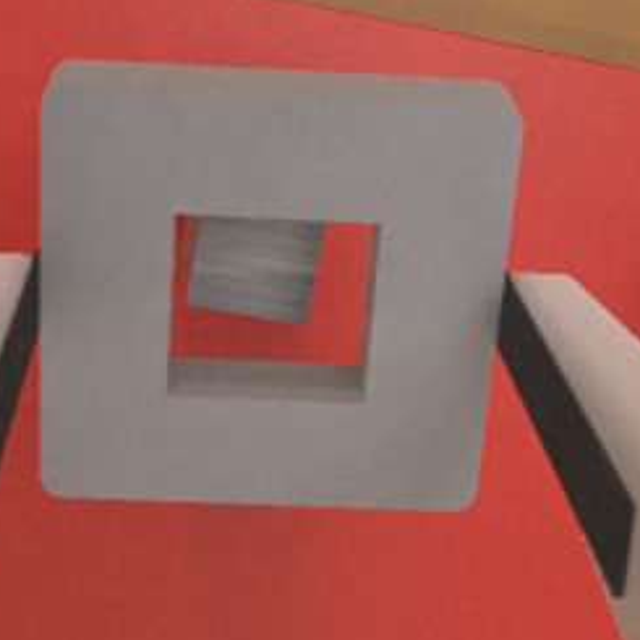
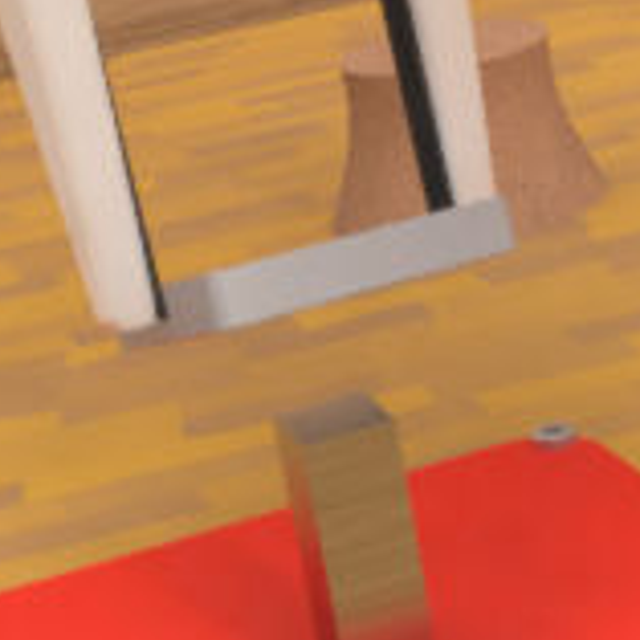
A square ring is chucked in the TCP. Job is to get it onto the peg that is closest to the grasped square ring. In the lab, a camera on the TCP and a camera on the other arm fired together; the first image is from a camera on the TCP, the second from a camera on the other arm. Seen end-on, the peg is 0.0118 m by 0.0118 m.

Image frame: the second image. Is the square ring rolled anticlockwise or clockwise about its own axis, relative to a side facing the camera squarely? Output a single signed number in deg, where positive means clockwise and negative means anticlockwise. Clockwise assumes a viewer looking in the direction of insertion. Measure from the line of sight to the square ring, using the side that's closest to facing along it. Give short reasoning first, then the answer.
Across its leading end, its midline runs from (166, 344) to (451, 264)
Square to the camera, that would run from (158, 344) to (467, 261)
So it's rolled about 23° anticlockwise
=> -23

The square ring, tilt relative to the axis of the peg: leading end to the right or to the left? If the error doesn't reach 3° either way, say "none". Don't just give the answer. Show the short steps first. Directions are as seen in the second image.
Leading end at (312, 303)
10 mm back along its center line: (290, 220)
If it were straight, that would be at (297, 222)
The difference has a component of 6.6 px to the left
At about 8.62 px/mm, that's 6.6 / 8.62 = 0.8 mm
Its tail end leans asin(0.8 / 10) = 5° that way, so its leading end points to the right
=> right

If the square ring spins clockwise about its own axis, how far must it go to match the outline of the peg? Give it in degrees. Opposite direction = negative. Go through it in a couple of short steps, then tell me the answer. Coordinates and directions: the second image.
Across its leading end, its midline runs from (166, 344) to (451, 264)
Matched to the peg, that would run from (160, 345) to (459, 262)
So it's rolled about 9° anticlockwise
=> 9

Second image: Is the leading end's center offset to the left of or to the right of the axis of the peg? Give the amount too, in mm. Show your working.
Leading end at (312, 303), peg at (333, 418)
Gap along the axis ≈ 14.8 mm
Pushed straight on, it lands at (334, 419)
Its miss has a component of 1.0 px to the right
Scale that way ≈ 8.37 px/mm
Offset = 1.0 / 8.37 = 0.1 mm
=> 0.1 mm right

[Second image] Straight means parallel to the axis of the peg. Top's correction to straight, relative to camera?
17° toward the camera.
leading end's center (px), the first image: (270, 276)
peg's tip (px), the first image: (257, 255)
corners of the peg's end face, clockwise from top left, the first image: (209, 183), (329, 206), (306, 325), (185, 304)
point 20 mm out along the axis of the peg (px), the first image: (273, 292)
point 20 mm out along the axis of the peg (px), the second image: (303, 260)
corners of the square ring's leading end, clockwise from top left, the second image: (117, 353), (387, 278), (523, 248), (222, 333)
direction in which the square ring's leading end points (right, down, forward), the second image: [0.26, 0.96, 0.07]
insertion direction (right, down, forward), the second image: [0.18, 0.92, 0.35]
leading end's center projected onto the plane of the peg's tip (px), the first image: (258, 250)
